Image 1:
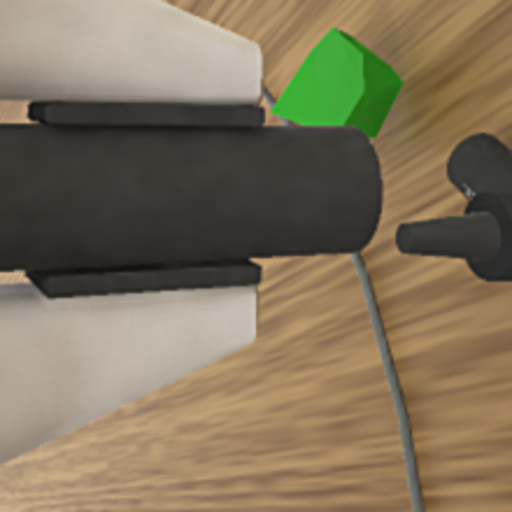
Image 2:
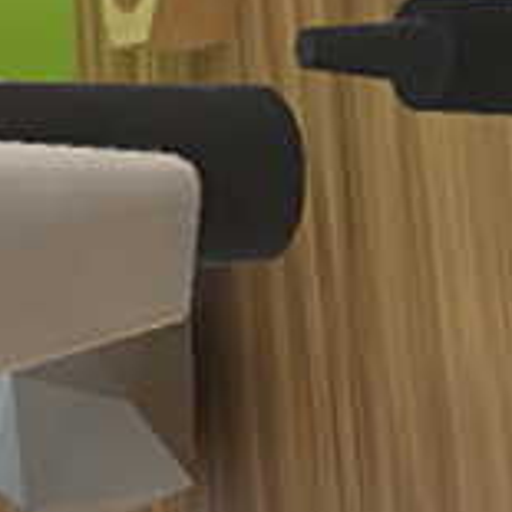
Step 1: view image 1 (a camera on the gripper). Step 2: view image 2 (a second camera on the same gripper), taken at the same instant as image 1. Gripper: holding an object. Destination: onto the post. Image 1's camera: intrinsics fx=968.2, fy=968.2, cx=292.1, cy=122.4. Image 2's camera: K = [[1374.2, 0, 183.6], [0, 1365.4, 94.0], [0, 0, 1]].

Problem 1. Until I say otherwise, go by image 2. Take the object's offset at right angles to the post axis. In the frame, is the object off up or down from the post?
down

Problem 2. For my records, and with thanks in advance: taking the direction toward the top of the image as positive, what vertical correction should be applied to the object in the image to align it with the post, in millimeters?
+9.5 mm

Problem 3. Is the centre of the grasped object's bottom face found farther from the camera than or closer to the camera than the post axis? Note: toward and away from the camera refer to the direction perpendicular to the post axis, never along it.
Farther

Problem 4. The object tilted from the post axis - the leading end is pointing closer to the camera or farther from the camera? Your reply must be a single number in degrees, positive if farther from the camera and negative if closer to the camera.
1

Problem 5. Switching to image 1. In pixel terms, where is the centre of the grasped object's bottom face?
(352, 189)

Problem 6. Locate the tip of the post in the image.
(403, 238)

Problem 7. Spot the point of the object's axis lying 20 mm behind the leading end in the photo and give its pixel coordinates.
(176, 193)

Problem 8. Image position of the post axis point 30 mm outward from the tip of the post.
(105, 245)

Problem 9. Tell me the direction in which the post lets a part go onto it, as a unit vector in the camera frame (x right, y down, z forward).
[0.91, 0.03, 0.42]

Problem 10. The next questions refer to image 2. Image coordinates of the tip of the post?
(304, 48)

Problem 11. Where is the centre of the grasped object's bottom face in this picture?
(263, 173)

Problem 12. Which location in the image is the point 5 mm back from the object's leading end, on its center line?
(205, 174)

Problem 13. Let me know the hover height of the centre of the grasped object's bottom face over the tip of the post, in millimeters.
0.3

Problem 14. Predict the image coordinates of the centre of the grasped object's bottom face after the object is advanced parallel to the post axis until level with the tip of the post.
(267, 173)

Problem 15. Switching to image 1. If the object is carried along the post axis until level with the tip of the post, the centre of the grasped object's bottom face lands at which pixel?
(354, 189)

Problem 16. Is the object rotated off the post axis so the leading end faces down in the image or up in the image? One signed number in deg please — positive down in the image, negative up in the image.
-1
